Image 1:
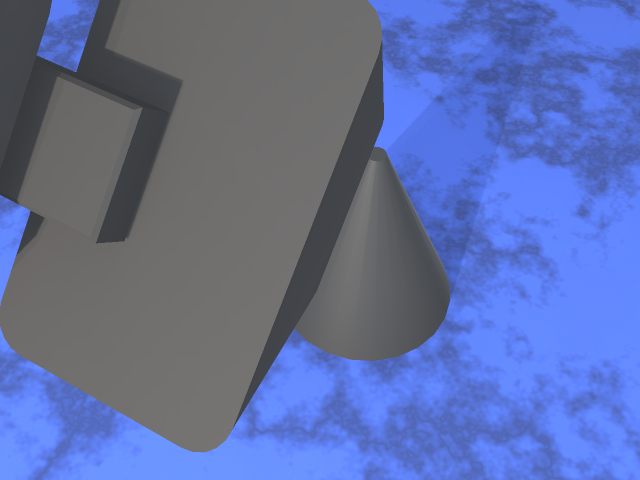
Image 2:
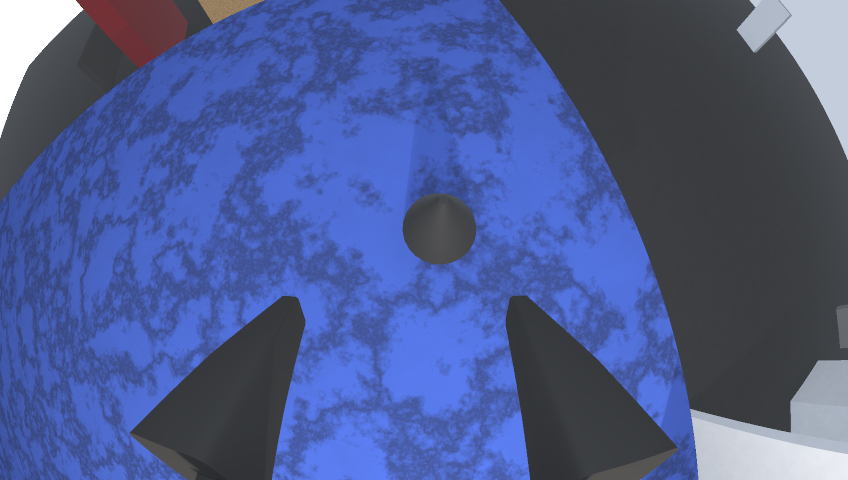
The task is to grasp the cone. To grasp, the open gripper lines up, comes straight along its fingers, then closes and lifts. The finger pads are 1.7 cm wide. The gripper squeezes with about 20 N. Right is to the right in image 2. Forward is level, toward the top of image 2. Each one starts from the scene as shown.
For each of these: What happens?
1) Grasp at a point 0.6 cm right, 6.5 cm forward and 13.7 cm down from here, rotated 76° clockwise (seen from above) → It slips out as the fingers close.
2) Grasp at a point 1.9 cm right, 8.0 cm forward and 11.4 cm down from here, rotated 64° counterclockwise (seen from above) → It's held firmly, and lifts cleanly.
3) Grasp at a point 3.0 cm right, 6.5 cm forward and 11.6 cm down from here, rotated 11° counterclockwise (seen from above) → It slips out as the fingers close.
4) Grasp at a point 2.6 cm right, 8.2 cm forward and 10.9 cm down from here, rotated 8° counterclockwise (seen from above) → It's held firmly, and lifts cleanly.
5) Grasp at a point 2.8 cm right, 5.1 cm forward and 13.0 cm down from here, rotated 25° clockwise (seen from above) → A finger catches its edge, and pushes it aside.
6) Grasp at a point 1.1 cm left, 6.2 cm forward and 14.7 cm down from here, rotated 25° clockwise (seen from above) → A finger hits the table on the way in.
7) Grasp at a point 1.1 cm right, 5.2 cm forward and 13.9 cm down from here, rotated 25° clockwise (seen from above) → A finger catches its edge, and pushes it aside.
